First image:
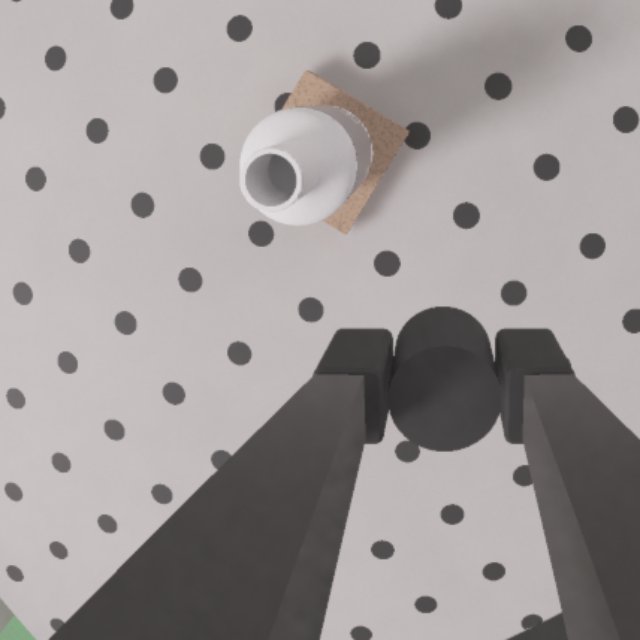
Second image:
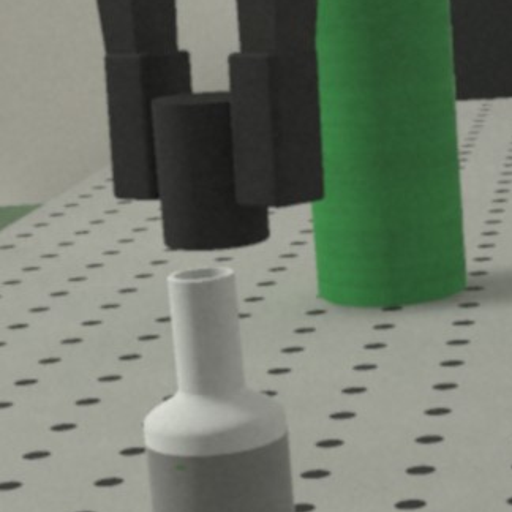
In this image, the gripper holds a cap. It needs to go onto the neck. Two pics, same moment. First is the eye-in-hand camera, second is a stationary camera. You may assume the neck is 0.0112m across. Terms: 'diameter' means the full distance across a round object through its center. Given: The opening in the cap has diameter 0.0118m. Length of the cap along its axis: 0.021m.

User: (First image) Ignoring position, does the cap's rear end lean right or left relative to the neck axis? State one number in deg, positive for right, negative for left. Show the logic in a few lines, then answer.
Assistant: Leading end at (442, 352)
20 mm back along its center line: (444, 398)
If it were straight, that would be at (443, 398)
The difference has a component of 1.7 px right
At about 7.38 px/mm, that's 1.7 / 7.38 = 0.2 mm
Its rear end leans asin(0.2 / 20) = 1° that way, so its leading end points left
Answer: 1
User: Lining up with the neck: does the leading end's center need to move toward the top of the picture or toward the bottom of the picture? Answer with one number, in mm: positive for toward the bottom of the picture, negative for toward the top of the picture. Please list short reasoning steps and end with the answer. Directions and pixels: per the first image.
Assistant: Leading end at (442, 352), neck at (270, 180)
Gap along the axis ≈ 12.3 mm
Pushed straight on, it lands at (442, 329)
Its miss has a component of 150.8 px toward the bottom of the picture
Scale that way ≈ 5.71 px/mm
Offset = 150.8 / 5.71 = 26.4 mm
Answer: -26.4
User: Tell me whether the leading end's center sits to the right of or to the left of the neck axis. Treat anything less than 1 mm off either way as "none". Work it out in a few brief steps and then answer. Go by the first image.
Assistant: Leading end at (442, 352), neck at (270, 180)
Gap along the axis ≈ 12.3 mm
Pushed straight on, it lands at (442, 329)
Its miss has a component of 169.9 px right
Scale that way ≈ 5.78 px/mm
Offset = 169.9 / 5.78 = 29.4 mm
Answer: Right
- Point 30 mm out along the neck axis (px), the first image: (223, 204)
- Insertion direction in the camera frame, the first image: [0.00, -0.19, 0.98]
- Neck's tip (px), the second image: (201, 273)
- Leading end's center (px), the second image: (217, 241)
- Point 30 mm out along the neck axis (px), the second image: (183, 93)
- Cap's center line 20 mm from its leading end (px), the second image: (206, 103)
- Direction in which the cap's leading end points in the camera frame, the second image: [0.06, 0.97, 0.22]
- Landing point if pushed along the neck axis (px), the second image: (224, 323)
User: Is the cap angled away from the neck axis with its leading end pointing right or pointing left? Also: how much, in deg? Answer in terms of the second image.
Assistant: Left, 1 degree
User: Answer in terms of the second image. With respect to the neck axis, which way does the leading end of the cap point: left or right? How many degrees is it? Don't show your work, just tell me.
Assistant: Left, 1 degree
